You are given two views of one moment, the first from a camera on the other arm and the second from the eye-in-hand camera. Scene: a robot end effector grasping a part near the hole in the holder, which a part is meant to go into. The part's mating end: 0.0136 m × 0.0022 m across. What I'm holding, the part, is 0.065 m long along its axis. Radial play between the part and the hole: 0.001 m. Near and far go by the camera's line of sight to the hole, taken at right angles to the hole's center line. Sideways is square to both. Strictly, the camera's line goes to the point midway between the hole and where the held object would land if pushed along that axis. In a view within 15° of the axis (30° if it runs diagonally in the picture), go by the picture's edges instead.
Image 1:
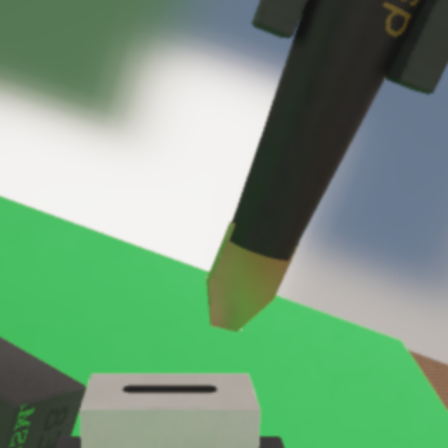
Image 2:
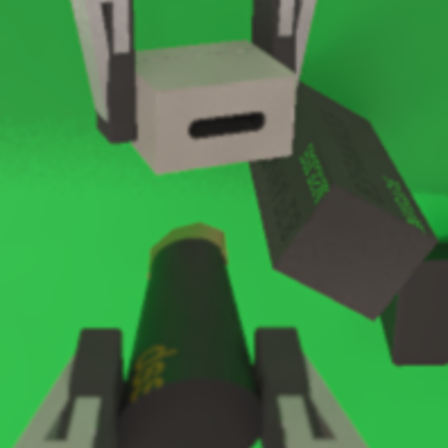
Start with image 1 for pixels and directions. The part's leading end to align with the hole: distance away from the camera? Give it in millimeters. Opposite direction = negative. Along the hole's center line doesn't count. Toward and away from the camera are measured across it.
-17.1

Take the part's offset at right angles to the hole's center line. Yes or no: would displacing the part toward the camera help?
Yes

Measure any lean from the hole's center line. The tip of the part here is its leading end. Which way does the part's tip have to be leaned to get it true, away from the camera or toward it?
Toward

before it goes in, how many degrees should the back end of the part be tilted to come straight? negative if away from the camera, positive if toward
-6°

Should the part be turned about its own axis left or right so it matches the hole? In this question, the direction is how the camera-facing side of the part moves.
Left

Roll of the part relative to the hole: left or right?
Right

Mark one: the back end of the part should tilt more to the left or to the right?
left

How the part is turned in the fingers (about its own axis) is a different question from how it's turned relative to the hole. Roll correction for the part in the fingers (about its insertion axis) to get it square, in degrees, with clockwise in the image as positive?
14°

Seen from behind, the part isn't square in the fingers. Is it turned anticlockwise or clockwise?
anticlockwise
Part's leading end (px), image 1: (223, 328)
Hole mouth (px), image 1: (169, 389)
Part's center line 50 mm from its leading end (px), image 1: (343, 49)
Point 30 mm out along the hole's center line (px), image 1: (169, 202)
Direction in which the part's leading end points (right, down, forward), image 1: [-0.34, 0.85, 0.39]
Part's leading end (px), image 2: (187, 227)
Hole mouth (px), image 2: (227, 125)
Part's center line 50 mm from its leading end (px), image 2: (188, 364)
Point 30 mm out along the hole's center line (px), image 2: (301, 193)
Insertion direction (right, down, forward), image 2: [-0.33, -0.41, 0.85]
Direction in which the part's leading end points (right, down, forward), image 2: [0.02, -0.33, 0.95]
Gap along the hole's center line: 5.6 mm
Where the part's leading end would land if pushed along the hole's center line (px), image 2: (176, 214)
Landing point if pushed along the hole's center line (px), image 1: (222, 357)

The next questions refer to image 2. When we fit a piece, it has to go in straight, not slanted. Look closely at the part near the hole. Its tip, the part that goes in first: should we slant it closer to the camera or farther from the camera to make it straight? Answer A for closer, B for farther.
A
